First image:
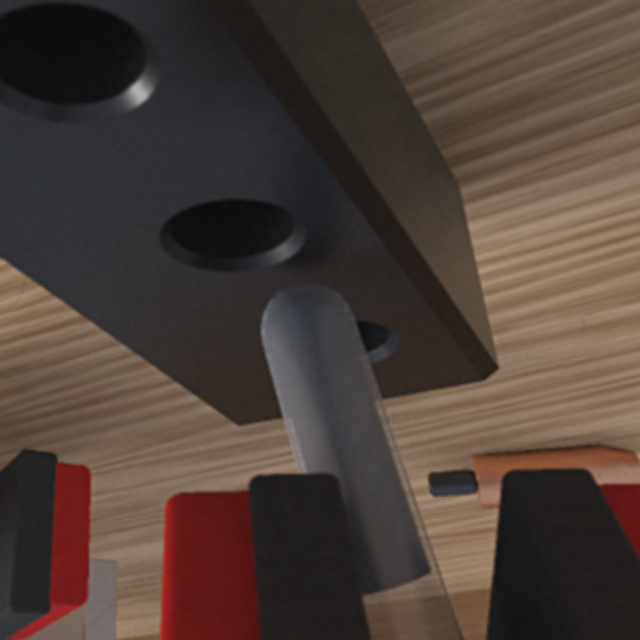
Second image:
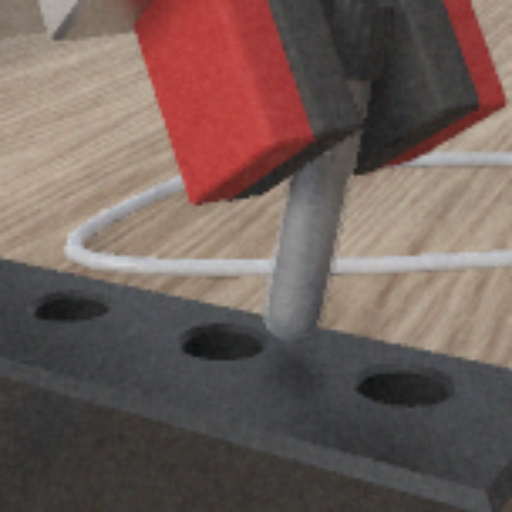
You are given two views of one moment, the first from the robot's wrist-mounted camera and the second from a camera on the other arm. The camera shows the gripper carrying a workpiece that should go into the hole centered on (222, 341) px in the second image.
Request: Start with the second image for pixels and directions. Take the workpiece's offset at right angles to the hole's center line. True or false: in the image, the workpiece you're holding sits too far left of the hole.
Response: False

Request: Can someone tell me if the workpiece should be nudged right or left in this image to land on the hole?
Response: It should be nudged left.

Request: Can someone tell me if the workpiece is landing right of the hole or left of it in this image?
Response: It's landing right of it.

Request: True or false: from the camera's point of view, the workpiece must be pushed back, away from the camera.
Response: True

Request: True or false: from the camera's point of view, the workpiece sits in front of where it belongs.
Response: True

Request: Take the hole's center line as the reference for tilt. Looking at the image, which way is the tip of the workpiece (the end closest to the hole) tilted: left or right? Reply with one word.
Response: left

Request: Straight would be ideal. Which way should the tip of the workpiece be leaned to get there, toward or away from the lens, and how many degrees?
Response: Away from the lens, 6°
